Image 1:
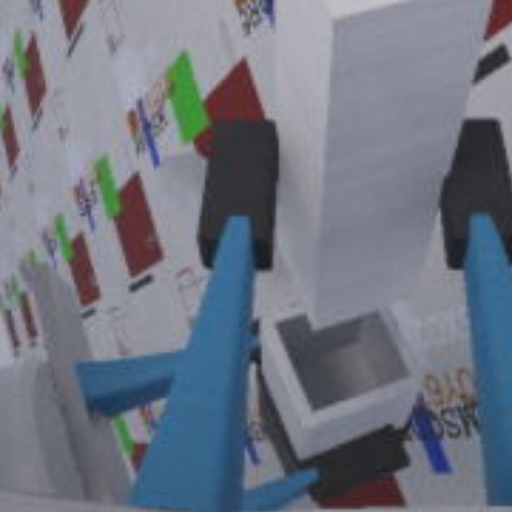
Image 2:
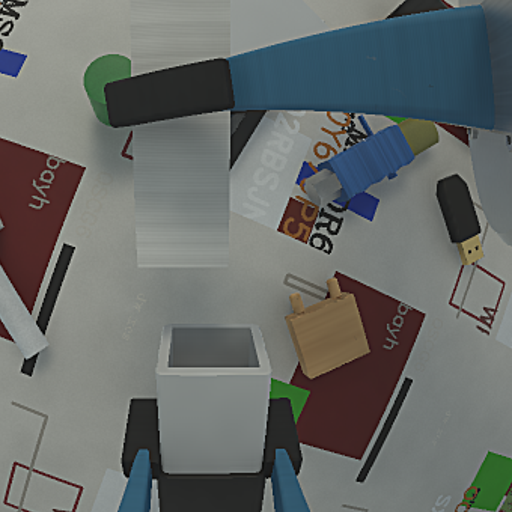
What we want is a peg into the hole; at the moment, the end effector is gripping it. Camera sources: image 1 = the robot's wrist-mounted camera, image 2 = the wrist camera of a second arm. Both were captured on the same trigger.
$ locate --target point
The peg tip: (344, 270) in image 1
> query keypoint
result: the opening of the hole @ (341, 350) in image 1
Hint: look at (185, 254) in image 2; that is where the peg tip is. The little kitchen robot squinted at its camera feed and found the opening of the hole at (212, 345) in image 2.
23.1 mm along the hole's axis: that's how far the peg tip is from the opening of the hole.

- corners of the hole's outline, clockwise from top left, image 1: (273, 322), (368, 290), (411, 375), (312, 412)
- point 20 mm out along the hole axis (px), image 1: (348, 310)
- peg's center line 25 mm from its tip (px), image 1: (352, 199)
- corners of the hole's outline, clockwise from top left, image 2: (172, 327), (250, 327), (260, 367), (167, 367)
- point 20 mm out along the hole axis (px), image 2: (213, 269)
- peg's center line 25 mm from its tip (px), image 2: (183, 145)
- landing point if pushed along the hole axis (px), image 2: (186, 342)
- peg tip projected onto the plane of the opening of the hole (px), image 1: (337, 320)

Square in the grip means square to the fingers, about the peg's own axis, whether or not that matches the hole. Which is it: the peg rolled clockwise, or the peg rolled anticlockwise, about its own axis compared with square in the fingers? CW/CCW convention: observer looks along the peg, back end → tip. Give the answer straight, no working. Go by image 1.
anticlockwise

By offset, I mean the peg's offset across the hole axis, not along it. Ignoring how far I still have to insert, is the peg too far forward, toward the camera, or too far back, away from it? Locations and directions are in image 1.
It's too far back.

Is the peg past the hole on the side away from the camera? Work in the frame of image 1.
Yes

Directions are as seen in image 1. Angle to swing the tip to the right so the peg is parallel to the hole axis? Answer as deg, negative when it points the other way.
-0.6

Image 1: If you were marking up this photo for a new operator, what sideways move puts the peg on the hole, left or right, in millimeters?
Right, 2 mm

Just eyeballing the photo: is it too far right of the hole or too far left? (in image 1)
It's too far left.
